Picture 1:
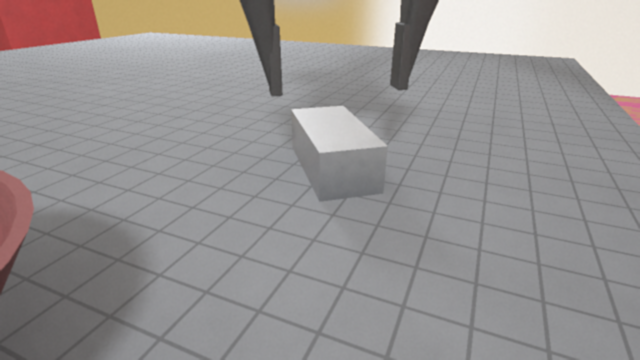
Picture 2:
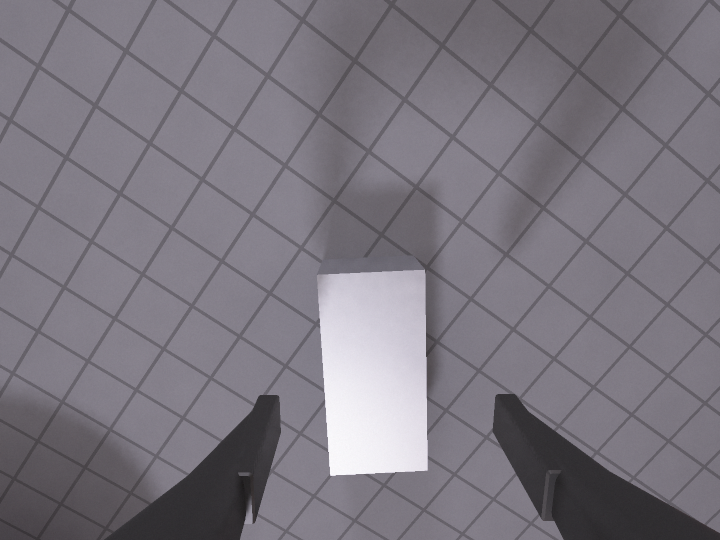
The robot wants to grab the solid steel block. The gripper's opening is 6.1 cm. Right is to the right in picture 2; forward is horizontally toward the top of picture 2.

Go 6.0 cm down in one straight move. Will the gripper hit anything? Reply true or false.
true
